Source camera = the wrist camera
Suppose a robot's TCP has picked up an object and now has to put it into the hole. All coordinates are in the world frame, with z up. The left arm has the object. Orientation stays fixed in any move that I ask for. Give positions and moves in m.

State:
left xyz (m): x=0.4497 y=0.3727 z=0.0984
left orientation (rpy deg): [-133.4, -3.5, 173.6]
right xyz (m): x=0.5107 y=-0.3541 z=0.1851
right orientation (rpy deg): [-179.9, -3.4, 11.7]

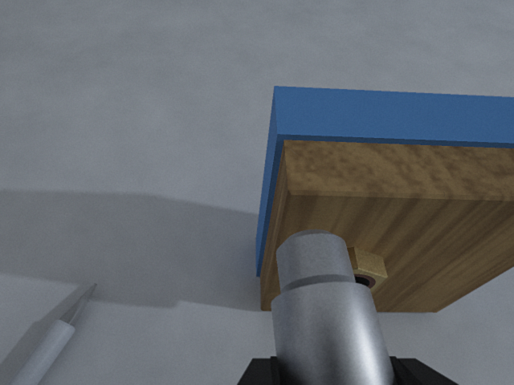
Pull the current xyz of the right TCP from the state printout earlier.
x=0.5107 y=-0.3541 z=0.1851
